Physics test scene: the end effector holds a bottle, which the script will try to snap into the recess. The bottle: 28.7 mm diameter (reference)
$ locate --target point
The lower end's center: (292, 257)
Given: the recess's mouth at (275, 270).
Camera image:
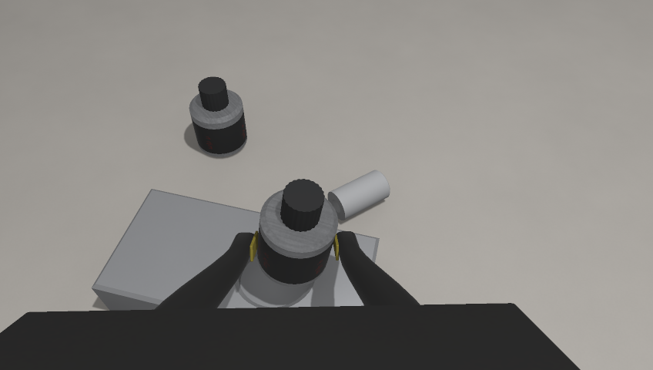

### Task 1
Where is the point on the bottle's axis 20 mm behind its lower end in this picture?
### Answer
(297, 230)
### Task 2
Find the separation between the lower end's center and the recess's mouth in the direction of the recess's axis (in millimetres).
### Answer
8.2
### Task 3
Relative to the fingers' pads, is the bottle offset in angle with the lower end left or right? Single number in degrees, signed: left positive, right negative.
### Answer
7
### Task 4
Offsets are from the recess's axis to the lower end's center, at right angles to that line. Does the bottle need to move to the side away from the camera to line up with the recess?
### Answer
No
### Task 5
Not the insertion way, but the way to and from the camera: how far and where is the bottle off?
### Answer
0.8 mm too far from the camera
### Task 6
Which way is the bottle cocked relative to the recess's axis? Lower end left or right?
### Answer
Left
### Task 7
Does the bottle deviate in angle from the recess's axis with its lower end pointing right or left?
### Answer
Left
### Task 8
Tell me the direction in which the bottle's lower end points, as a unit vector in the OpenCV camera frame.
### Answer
[-0.15, 0.63, 0.76]
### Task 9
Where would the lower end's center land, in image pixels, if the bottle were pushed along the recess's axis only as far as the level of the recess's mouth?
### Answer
(292, 266)
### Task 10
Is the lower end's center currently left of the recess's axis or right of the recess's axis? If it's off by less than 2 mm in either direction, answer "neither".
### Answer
Right
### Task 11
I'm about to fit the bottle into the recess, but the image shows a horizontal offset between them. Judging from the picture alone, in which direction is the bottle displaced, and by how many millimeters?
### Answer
Right, 7.4 mm.
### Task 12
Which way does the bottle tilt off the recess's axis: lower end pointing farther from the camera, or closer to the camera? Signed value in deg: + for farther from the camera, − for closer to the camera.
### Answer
0
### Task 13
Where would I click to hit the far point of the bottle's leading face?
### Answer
(289, 232)
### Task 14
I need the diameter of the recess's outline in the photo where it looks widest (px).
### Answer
74
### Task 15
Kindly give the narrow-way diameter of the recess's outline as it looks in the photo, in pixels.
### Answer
66
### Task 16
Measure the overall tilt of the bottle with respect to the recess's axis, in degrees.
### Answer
7
